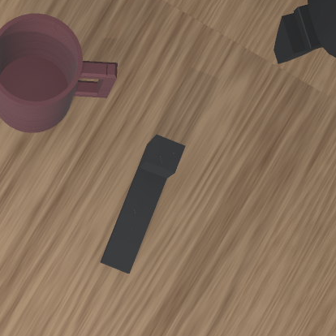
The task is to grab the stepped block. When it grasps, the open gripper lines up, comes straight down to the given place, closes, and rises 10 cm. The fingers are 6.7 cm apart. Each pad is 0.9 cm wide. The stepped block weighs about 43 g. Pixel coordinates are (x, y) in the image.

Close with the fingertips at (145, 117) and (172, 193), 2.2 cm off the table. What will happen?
It's held firmly, and lifts cleanly.
